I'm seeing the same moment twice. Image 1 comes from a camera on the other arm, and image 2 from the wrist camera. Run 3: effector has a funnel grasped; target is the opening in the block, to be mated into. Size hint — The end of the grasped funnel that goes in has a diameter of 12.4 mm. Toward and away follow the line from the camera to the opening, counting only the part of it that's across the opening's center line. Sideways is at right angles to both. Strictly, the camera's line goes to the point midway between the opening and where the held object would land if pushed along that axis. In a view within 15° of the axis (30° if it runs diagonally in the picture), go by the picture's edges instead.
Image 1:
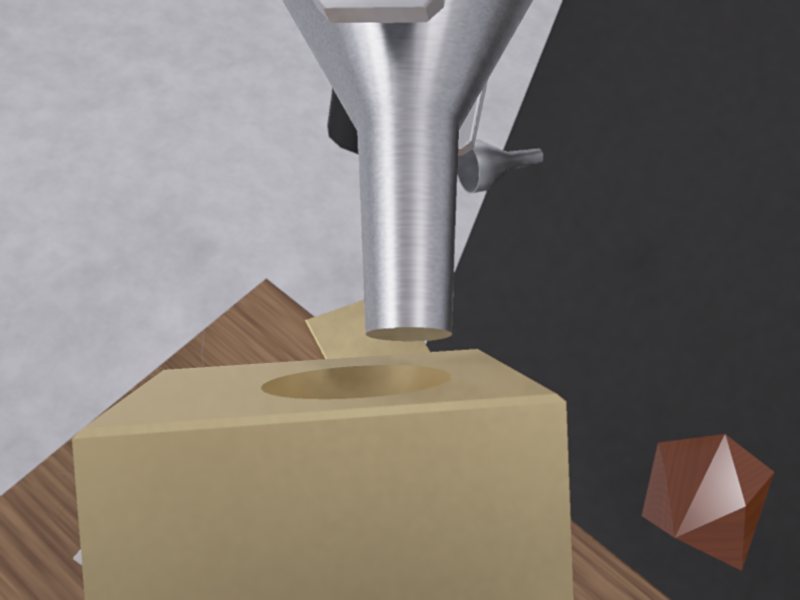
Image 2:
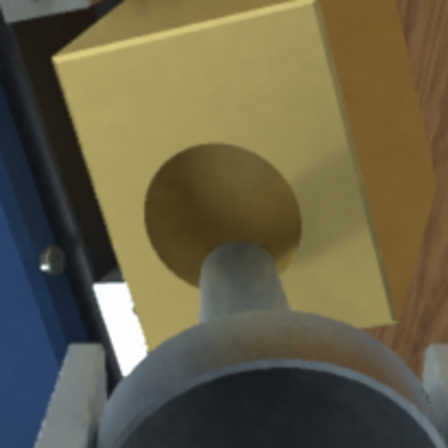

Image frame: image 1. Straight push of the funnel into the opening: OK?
No. Tilt the funnel's back end 3° left and 16° toward the camera, pivoting on its tip. Move the funnel 6.1 mm left. Then guide it straight in.

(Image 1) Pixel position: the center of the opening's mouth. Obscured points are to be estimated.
[356, 380]

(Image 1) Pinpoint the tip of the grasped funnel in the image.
[408, 334]

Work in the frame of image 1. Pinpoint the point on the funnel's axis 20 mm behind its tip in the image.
[408, 170]

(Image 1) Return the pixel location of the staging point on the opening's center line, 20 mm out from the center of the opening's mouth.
[346, 200]

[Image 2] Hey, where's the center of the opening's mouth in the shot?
[221, 220]

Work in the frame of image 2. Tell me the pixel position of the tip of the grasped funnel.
[238, 276]

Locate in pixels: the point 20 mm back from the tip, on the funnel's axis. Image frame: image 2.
[249, 346]

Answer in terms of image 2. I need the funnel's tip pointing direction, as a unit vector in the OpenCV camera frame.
[-0.05, -0.45, 0.89]

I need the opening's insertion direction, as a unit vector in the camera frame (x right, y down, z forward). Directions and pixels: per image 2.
[0.23, -0.43, 0.87]

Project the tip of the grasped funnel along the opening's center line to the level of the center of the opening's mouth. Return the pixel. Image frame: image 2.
[246, 262]

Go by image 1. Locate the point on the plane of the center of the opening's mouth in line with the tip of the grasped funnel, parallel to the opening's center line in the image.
[410, 373]
